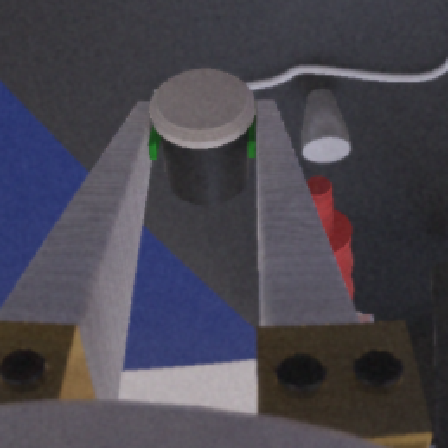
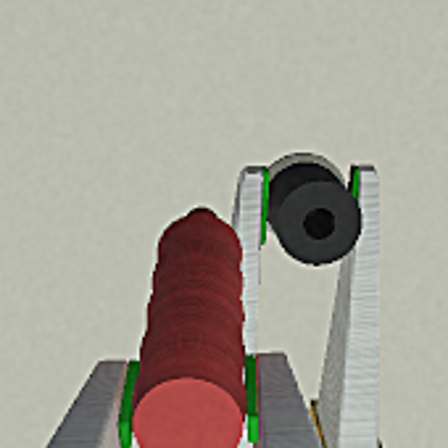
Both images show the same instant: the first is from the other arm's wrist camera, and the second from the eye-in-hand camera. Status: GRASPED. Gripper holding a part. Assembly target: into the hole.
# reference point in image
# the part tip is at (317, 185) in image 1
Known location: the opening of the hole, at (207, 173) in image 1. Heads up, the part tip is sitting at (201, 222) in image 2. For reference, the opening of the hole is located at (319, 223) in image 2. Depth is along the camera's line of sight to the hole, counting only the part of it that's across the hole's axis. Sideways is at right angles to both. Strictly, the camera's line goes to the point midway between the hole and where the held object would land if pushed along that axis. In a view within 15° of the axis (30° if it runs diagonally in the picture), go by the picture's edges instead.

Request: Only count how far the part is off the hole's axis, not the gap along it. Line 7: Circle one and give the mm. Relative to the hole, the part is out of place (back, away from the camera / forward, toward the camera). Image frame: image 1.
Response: Back, away from the camera, 4.9 mm

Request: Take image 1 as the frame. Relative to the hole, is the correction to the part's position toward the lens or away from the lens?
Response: Toward the lens

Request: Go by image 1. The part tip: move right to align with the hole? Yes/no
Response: No

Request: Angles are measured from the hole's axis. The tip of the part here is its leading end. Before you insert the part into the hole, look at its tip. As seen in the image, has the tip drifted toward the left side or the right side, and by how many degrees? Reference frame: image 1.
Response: The left side, 7 degrees

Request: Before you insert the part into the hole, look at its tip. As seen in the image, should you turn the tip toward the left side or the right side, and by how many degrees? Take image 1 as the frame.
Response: The right side, 7 degrees
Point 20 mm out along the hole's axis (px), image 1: (211, 224)
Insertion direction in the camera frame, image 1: [0.00, -0.74, -0.67]
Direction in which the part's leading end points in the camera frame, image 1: [-0.12, -0.78, -0.62]
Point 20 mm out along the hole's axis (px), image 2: (338, 251)
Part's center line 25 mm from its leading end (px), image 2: (198, 269)
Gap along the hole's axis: 1.01 cm
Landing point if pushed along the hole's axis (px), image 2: (197, 209)
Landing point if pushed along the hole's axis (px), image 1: (320, 158)

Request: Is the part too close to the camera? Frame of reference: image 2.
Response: Yes.

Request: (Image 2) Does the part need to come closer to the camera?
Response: No.
